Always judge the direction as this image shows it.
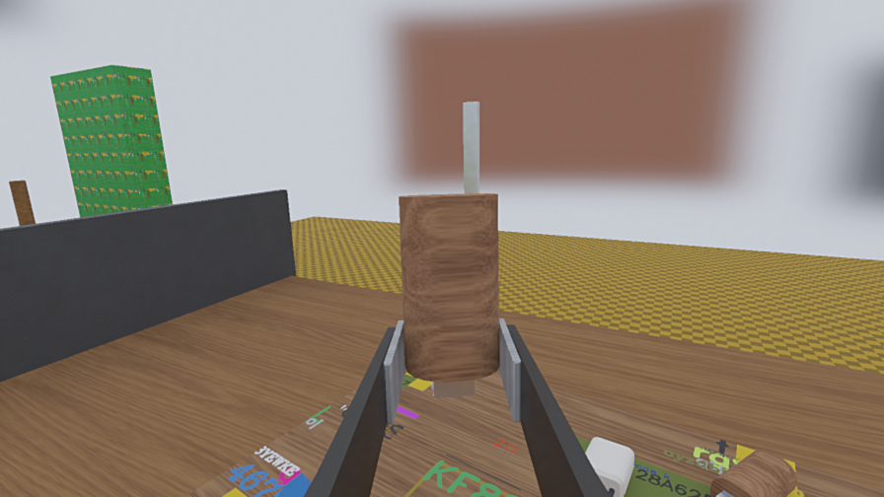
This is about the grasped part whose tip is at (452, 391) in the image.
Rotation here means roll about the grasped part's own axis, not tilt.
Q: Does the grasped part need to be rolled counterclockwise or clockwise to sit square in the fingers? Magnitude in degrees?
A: Clockwise, 8.0°
